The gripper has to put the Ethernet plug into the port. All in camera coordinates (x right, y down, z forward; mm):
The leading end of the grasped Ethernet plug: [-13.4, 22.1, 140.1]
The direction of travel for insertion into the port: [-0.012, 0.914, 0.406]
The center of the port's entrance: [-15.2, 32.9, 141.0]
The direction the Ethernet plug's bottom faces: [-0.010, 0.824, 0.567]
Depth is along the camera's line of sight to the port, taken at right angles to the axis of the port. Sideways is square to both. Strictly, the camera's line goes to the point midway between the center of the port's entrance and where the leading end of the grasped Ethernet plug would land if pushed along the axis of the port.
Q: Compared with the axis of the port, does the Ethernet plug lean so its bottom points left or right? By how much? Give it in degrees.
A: Right, 1.3 degrees
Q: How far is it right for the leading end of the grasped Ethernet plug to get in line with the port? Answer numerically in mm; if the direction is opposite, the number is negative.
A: -2.1
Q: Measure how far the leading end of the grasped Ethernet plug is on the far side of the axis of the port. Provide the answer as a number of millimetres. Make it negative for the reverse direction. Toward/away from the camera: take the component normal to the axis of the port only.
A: 3.3
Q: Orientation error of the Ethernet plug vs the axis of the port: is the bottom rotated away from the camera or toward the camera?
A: Away
